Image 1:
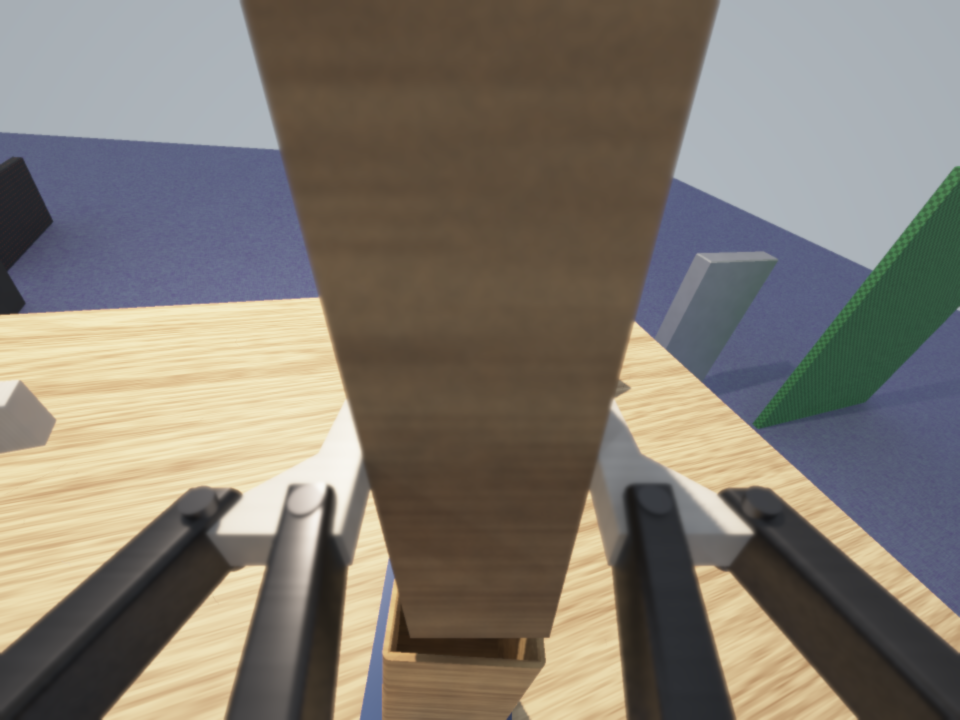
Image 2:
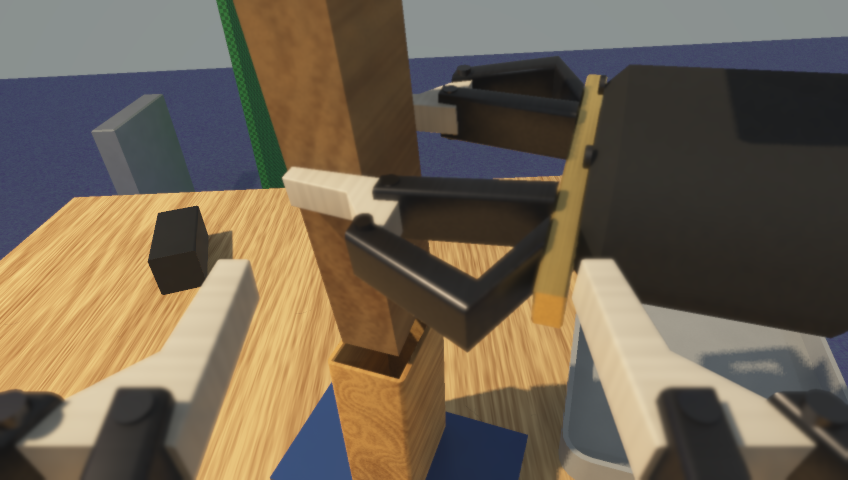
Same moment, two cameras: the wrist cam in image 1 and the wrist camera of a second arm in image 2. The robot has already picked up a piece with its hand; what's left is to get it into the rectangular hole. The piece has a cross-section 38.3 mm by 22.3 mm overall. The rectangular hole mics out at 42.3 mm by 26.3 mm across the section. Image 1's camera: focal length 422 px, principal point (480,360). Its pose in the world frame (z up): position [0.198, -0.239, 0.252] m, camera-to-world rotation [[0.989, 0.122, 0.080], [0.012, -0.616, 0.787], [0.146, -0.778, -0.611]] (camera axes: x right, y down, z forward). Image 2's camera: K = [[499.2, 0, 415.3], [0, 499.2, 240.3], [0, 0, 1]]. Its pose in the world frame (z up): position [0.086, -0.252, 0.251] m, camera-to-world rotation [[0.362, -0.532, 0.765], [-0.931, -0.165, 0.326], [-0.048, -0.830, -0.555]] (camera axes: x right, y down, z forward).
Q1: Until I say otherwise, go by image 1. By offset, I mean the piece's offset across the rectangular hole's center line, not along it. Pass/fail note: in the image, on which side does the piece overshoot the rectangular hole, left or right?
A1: Right

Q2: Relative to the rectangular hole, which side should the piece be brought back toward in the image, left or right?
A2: Left

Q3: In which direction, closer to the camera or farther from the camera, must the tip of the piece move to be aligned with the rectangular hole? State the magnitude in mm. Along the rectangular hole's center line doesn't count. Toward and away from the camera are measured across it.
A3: Closer, 1.0 mm

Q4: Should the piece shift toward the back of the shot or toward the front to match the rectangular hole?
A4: Toward the front

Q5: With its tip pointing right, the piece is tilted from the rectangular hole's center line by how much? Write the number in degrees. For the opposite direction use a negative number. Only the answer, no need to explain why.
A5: 8

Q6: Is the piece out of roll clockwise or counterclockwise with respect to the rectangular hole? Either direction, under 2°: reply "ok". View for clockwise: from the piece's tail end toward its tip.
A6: ok
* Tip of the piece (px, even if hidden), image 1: (480,596)
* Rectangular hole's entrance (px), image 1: (467,605)
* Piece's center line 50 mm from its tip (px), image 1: (480,498)
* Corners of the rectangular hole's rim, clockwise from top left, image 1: (404,558), (530,567), (538,660), (390,651)
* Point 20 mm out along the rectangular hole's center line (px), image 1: (476,575)
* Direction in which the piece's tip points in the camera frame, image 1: [0.00, 0.79, 0.62]
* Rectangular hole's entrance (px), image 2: (388,329)
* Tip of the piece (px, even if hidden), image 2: (390,311)
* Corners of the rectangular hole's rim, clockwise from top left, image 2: (380,290), (438,302), (399,378), (333,360)
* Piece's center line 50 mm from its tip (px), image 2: (369,211)
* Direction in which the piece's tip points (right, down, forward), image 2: [0.10, 0.74, 0.66]
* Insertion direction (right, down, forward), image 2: [0.05, 0.83, 0.56]
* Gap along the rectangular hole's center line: 6.6 mm
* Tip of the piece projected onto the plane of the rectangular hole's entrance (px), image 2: (391,324)
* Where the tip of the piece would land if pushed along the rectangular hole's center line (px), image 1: (476,606)

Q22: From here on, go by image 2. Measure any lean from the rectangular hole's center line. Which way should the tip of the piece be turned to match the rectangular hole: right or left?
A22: Left

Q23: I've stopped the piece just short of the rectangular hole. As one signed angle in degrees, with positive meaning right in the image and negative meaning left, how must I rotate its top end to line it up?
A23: 4°
